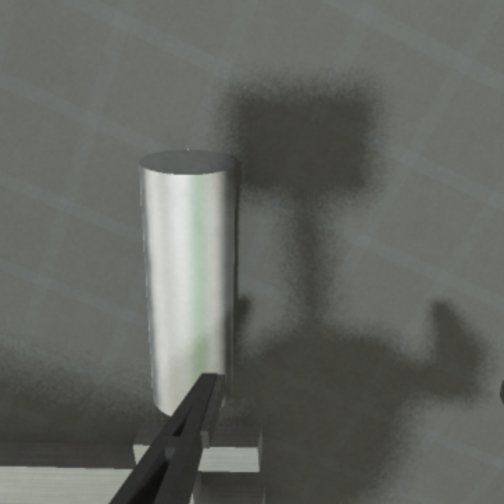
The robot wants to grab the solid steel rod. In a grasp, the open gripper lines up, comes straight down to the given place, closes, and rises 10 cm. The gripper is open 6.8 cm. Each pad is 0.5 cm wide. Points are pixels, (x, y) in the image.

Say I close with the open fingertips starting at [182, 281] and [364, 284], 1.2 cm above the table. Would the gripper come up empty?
Yes.
